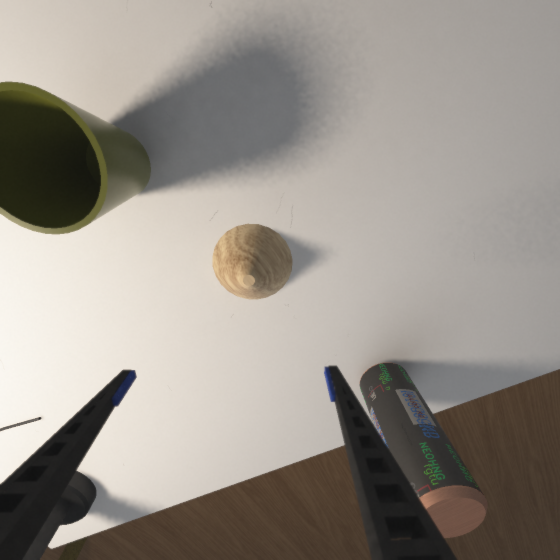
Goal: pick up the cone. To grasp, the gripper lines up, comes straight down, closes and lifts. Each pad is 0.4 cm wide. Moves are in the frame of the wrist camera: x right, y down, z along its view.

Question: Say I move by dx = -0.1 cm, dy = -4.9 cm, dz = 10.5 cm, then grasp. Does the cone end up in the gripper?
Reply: No
